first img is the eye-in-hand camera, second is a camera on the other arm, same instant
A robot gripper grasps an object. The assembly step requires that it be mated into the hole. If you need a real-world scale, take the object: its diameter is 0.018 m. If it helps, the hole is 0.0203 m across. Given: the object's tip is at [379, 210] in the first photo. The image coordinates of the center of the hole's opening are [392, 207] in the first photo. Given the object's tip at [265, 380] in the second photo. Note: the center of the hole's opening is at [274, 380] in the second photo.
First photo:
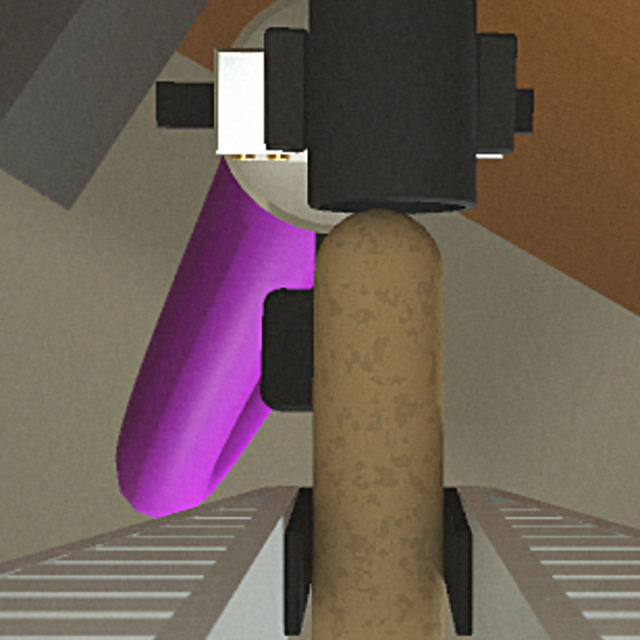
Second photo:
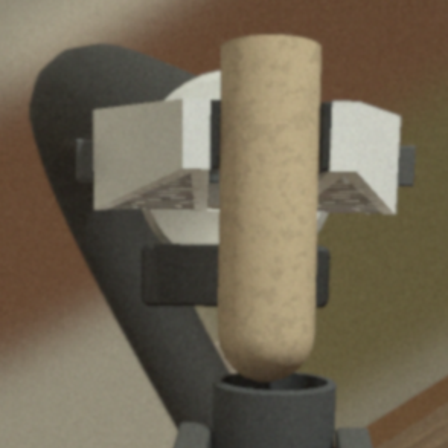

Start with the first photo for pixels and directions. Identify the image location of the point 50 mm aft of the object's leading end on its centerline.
[378, 575]
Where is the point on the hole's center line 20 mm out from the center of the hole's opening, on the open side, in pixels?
[392, 353]
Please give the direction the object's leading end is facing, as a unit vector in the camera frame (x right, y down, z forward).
[0.00, -1.00, 0.06]
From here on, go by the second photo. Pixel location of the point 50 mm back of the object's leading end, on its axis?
[269, 106]
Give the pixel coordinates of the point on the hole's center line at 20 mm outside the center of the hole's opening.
[276, 274]
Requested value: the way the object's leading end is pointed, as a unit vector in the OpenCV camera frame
[-0.01, 0.99, 0.11]
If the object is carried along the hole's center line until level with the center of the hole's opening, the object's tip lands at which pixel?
[265, 381]
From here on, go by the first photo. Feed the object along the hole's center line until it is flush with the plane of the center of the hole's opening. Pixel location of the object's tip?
[379, 208]
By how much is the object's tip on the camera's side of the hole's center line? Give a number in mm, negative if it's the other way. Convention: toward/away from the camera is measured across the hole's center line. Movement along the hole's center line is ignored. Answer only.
-0.9
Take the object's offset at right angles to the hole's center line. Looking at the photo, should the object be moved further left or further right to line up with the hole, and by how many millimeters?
Further right, 1.8 mm
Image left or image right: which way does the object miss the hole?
Image left
